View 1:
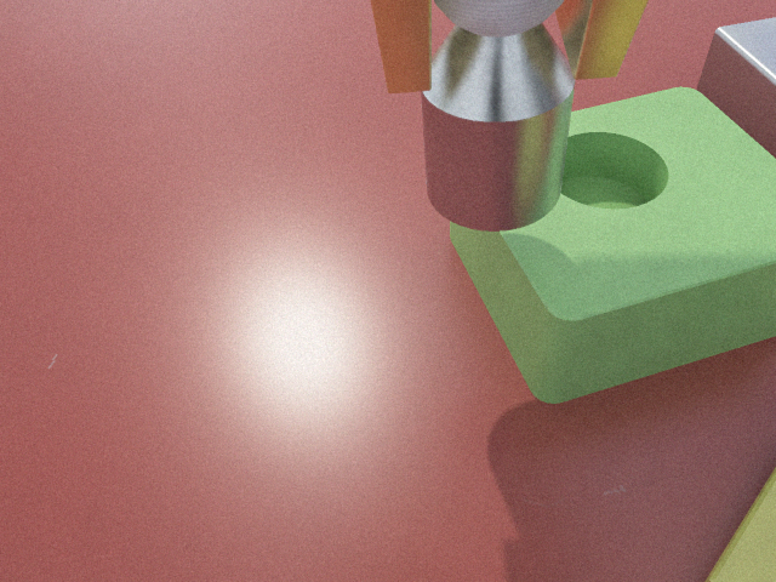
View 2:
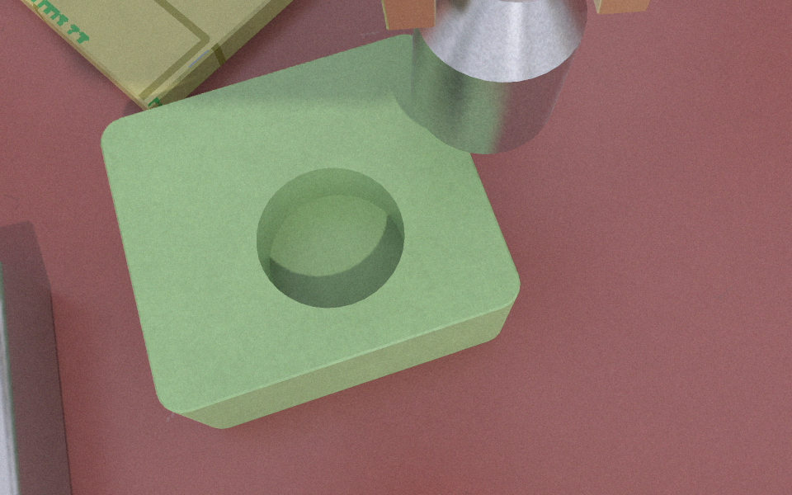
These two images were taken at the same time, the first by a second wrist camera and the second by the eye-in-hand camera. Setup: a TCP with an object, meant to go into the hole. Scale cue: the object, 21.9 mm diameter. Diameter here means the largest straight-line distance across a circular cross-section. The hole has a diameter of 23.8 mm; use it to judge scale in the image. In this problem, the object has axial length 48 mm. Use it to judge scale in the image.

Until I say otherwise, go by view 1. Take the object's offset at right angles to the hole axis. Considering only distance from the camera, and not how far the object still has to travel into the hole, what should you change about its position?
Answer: Move it farther from the camera
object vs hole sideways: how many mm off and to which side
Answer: 18.9 mm, left
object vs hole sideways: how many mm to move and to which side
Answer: 18.9 mm, right
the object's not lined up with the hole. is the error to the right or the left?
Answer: to the left
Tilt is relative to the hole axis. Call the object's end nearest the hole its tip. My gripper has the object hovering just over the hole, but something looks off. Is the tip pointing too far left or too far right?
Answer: Too far right.
